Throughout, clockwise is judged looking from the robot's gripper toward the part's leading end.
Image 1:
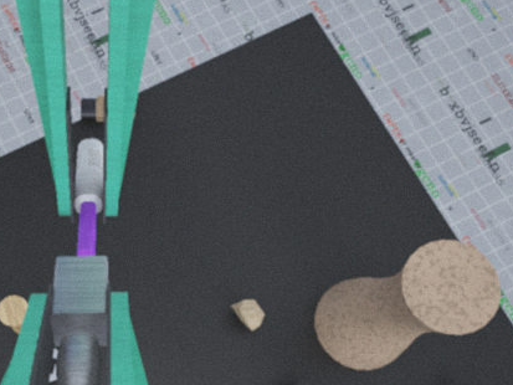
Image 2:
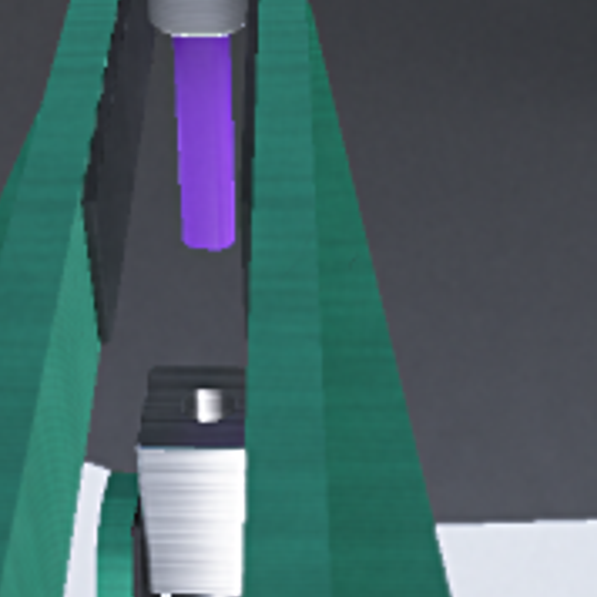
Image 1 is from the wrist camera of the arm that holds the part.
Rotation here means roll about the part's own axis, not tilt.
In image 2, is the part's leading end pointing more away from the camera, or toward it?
Toward
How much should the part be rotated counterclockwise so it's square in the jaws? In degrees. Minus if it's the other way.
0
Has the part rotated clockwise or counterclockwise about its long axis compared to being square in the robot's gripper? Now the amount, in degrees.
0 deg
